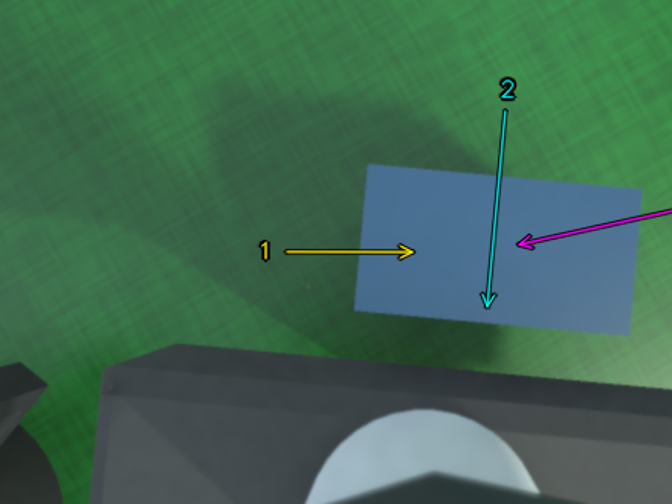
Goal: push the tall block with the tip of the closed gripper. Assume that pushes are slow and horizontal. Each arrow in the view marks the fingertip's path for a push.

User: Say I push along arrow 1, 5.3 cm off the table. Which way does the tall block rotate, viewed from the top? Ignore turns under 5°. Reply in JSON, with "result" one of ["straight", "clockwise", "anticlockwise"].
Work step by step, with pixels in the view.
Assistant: The push goes from (286, 251) to (412, 252).
In the view, it goes mostly right.
The center of mass is at (478, 253). Projected to the push's height, it's at (484, 252).
The push's line passes through the center of mass.
Pushing right, through the center of mass, slides it with almost no turn.
Answer: {"result": "straight"}
